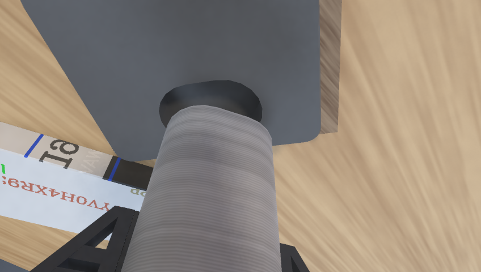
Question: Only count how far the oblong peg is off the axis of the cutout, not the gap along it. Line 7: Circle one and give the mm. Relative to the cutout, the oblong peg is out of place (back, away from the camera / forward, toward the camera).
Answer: Back, away from the camera, 3.7 mm
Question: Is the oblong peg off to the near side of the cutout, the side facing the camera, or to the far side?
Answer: far
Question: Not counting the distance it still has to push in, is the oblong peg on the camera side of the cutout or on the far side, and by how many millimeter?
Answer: On the far side, 3.7 mm.
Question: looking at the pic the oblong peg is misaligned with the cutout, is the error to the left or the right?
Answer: to the right
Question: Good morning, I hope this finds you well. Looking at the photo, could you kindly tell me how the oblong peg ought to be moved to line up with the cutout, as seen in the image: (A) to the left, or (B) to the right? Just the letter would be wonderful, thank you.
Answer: A
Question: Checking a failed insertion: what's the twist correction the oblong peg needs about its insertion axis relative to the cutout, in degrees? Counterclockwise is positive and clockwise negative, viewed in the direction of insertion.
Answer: 31°
